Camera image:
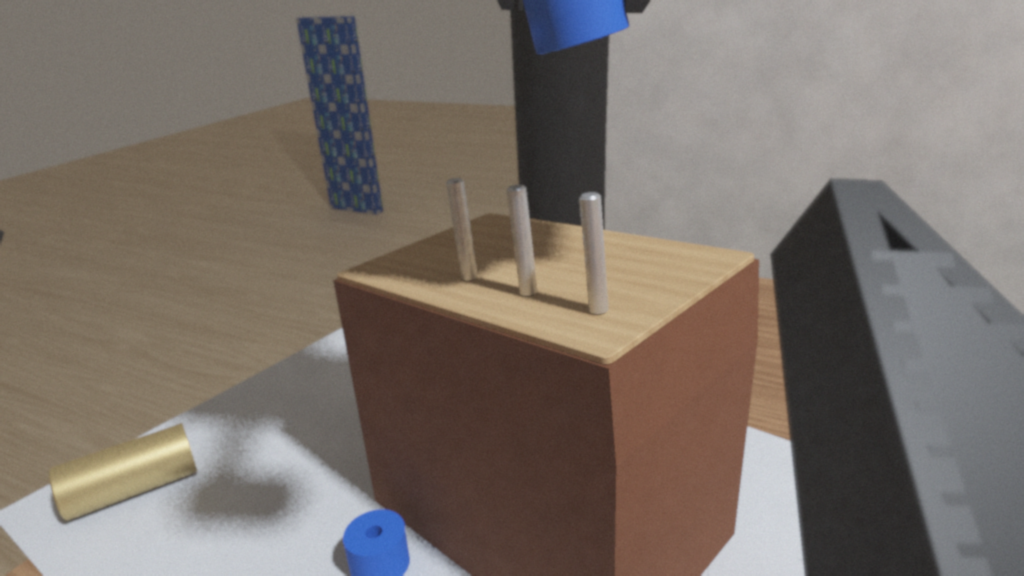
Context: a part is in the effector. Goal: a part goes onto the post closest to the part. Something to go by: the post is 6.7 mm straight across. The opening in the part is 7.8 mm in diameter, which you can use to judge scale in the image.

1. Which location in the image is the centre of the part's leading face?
(582, 40)

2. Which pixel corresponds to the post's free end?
(589, 194)

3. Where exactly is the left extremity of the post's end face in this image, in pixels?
(581, 195)

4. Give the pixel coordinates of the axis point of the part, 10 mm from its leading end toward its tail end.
(574, 4)

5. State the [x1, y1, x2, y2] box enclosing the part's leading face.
[536, 26, 629, 54]

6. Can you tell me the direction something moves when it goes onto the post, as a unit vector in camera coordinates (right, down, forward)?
[0.12, 0.92, 0.38]

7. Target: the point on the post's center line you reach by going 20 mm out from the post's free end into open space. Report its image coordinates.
(584, 130)

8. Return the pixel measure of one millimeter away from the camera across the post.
0.8

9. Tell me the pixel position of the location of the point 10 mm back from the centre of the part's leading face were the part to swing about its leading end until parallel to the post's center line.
(579, 3)

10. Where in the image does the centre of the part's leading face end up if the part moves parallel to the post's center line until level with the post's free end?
(594, 192)

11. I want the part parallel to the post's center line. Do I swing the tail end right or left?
Right

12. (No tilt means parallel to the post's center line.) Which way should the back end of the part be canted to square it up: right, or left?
It should be canted right.

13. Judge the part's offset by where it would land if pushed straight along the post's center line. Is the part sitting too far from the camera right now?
Yes

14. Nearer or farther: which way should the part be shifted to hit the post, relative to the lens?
Nearer

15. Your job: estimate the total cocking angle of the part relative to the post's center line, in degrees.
9°
